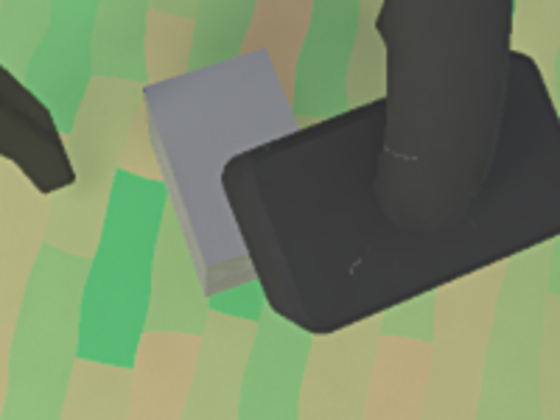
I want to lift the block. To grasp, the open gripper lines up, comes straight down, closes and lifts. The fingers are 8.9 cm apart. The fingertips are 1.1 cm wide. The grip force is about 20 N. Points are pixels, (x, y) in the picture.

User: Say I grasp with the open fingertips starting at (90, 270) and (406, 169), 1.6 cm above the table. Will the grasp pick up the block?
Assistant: Yes.
